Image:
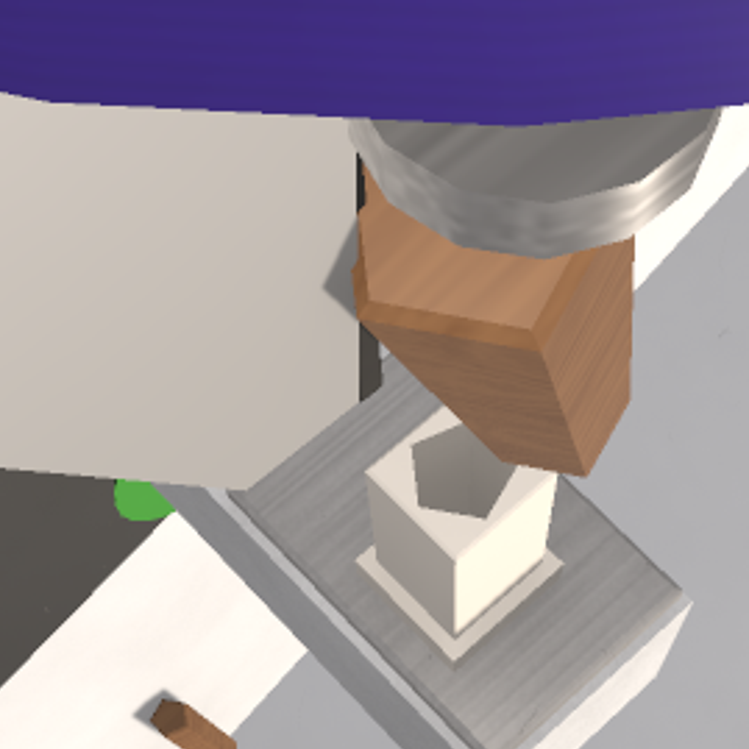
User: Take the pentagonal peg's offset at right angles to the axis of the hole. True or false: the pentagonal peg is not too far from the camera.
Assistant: True
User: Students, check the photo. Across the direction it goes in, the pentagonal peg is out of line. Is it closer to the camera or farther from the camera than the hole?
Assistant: Closer
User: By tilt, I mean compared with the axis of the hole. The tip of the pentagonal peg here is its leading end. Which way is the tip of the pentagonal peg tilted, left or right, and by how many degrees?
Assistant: Right, 5 degrees
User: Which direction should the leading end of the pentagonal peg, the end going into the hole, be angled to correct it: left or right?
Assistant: left
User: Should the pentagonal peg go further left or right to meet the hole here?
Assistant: left
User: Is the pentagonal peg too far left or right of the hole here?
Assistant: right
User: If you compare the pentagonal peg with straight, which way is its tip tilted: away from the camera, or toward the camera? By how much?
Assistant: Away from the camera, 21 degrees
